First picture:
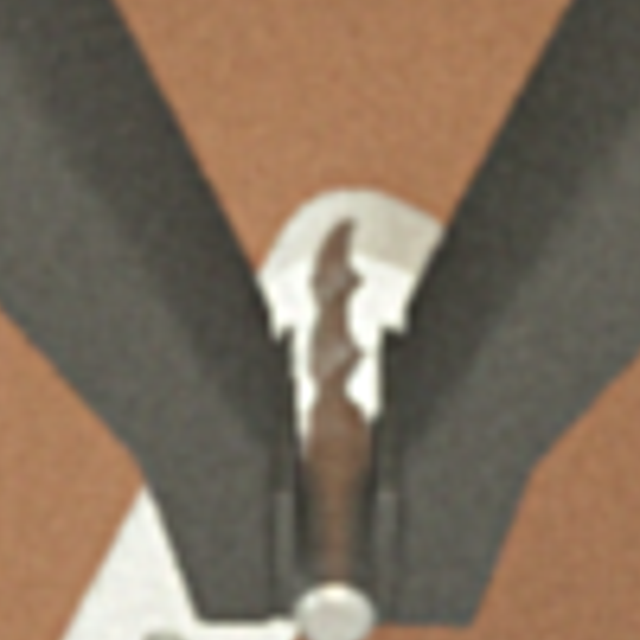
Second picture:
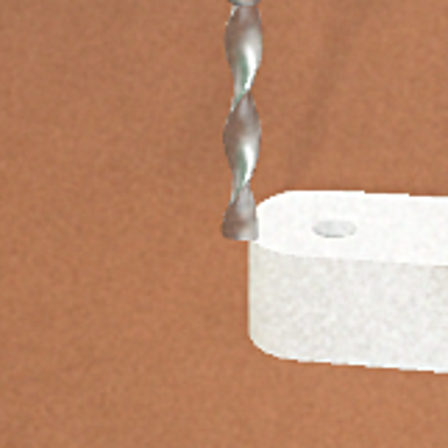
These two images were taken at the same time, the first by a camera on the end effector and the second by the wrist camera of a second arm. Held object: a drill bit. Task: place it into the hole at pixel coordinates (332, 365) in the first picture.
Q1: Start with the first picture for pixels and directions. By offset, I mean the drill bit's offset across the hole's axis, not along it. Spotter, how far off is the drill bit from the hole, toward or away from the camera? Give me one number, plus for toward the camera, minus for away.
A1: +13 mm

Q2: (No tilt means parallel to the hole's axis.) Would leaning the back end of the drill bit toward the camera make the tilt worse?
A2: No

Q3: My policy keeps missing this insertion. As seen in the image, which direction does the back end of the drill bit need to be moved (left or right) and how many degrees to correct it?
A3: Left, 6 degrees

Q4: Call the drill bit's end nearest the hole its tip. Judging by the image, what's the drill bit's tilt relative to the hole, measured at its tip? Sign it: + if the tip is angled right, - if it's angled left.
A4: -6°
